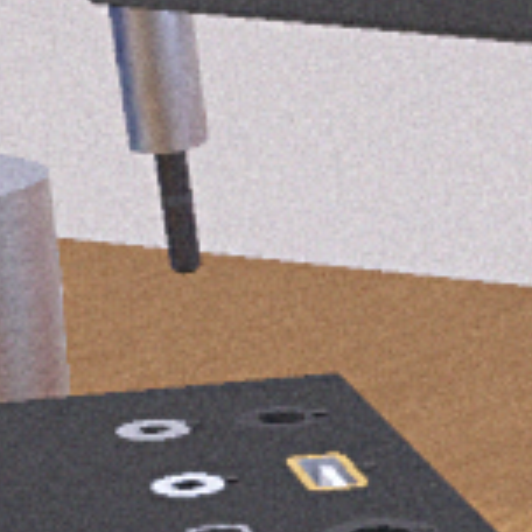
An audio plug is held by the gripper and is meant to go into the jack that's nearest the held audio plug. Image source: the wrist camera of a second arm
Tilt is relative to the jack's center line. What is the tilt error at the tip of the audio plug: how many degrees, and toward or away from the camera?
6.7° away from the camera
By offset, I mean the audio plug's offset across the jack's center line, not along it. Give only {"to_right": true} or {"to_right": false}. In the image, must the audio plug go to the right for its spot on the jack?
{"to_right": false}
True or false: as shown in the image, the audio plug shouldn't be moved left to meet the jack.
False
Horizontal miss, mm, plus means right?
1 mm
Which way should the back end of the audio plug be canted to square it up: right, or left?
It should be canted right.
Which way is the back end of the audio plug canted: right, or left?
It's canted left.
